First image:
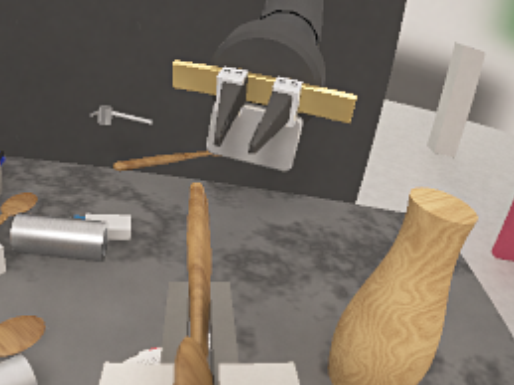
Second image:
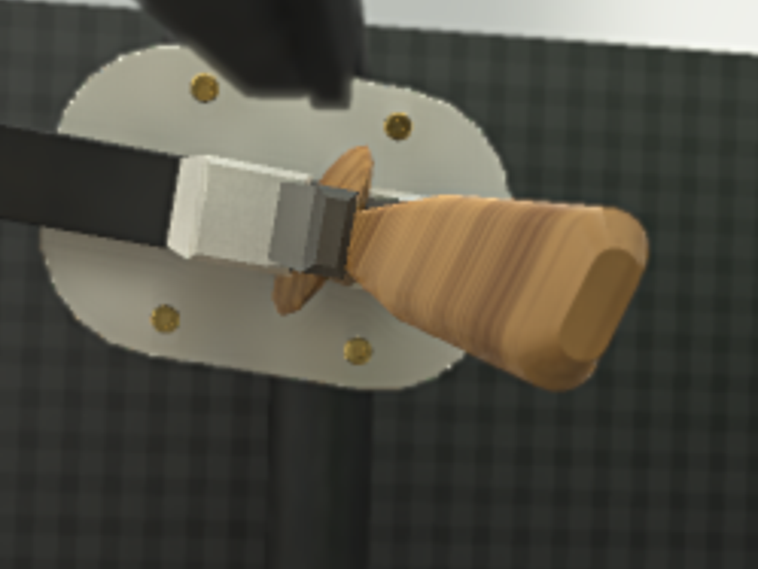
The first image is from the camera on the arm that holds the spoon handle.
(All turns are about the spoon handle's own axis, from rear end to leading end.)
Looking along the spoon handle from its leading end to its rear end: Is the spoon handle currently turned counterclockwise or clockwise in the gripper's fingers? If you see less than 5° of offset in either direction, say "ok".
clockwise
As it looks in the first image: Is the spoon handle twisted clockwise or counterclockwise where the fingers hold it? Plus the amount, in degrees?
16° counterclockwise
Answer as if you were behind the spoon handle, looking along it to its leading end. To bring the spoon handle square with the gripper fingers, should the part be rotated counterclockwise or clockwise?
clockwise
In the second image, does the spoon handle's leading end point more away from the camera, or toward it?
toward
